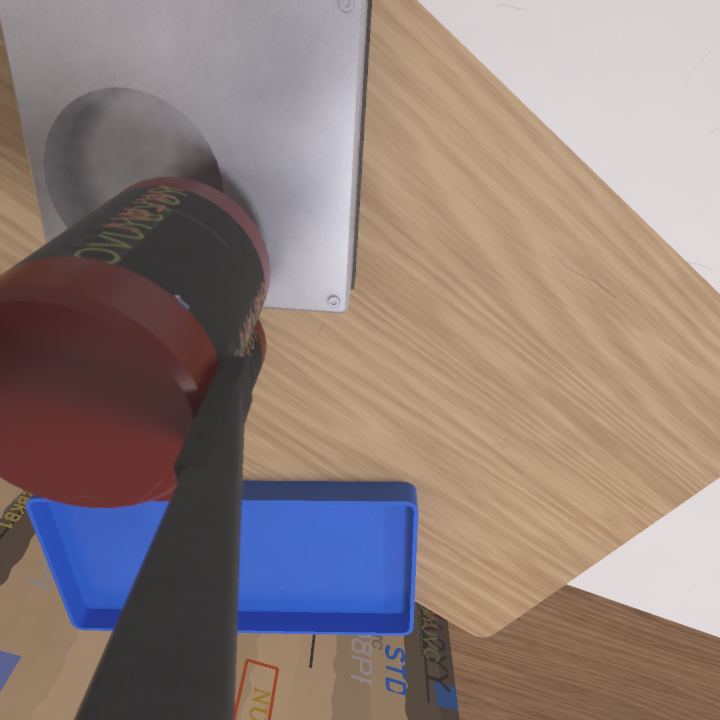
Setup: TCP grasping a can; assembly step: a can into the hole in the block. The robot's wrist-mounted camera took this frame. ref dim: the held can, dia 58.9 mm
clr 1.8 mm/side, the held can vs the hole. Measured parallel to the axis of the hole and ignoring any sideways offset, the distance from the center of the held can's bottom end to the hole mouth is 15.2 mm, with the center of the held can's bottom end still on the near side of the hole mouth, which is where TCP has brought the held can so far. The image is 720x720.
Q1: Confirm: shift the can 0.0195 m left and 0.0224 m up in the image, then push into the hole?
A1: Not yet. Tilt the can's tail end 4 deg up in the image, pivoting on its leading end. Then make that move, and guide it straight in.
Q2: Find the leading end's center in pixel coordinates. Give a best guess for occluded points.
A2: (186, 262)
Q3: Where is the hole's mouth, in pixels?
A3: (134, 186)
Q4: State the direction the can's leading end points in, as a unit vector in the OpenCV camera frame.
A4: [0.03, -0.53, 0.85]
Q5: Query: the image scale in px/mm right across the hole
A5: 2.8
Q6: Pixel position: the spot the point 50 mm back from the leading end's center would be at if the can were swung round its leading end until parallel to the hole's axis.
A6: (128, 322)
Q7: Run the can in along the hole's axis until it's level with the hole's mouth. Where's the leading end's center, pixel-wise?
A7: (198, 249)
